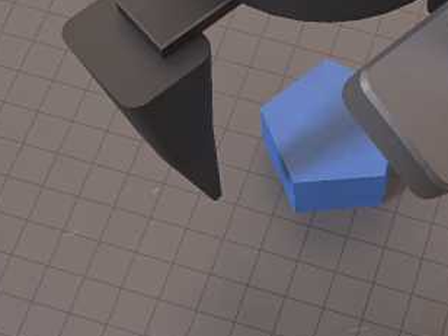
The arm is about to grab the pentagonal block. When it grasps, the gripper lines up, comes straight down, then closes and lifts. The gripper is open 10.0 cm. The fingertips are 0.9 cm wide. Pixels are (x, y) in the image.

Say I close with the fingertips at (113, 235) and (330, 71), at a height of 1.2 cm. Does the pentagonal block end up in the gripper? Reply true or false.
false
